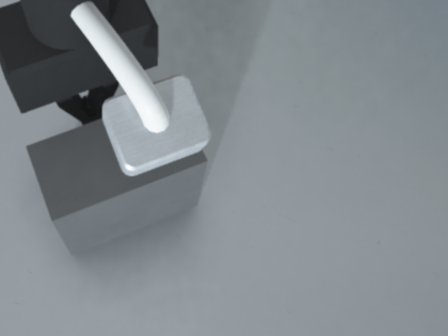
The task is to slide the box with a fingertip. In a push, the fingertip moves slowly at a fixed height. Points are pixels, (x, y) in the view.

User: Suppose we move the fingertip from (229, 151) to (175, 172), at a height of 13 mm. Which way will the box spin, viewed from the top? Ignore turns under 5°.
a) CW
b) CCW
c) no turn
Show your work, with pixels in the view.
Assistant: In the view, it goes mostly left.
The center of mass is at (119, 178). Projected to the push's height, it's at (122, 194).
The push's line passes through the center of mass.
Pushing left, through the center of mass, slides it with almost no turn.
Answer: c
